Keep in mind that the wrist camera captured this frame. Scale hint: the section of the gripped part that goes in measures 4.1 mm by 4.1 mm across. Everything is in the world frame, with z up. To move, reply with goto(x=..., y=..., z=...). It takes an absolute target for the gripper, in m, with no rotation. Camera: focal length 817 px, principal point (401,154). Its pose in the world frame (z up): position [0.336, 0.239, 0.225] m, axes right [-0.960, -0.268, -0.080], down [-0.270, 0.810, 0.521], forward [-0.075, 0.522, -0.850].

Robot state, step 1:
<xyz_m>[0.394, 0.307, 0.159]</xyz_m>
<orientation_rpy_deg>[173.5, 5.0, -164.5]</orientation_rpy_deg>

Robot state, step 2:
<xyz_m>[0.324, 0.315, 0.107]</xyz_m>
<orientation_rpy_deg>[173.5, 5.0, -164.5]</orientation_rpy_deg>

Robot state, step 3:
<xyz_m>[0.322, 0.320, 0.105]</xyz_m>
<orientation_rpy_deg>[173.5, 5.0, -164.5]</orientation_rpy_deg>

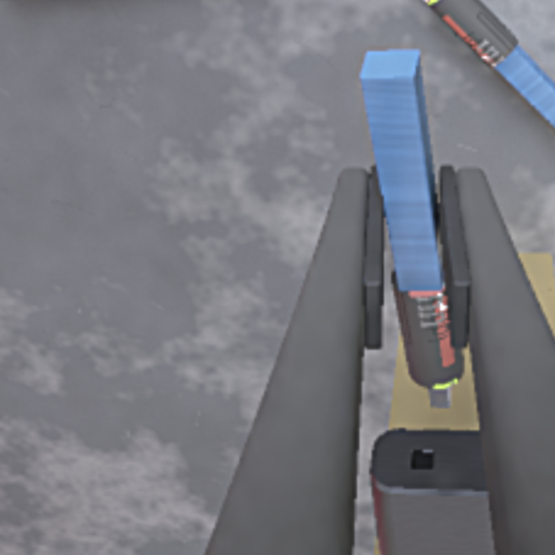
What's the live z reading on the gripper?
0.105
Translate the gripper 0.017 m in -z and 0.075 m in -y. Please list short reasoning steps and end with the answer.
Now at [0.322, 0.320, 0.105]
Move by [0.000, -0.075, -0.017]
x: 0.322 + 0.000 = 0.322
y: 0.320 - 0.075 = 0.245
z: 0.105 - 0.017 = 0.088
Answer: goto(x=0.322, y=0.245, z=0.088)
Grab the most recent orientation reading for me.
[173.5, 5.0, -164.5]
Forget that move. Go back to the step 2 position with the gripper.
goto(x=0.324, y=0.315, z=0.107)
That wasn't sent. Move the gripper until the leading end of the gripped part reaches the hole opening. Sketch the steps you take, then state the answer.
Now at [0.322, 0.320, 0.105]
Move by [0.001, 0.010, 0.008]
x: 0.322 + 0.001 = 0.323
y: 0.320 + 0.010 = 0.330
z: 0.105 + 0.008 = 0.113
Answer: goto(x=0.323, y=0.330, z=0.113)
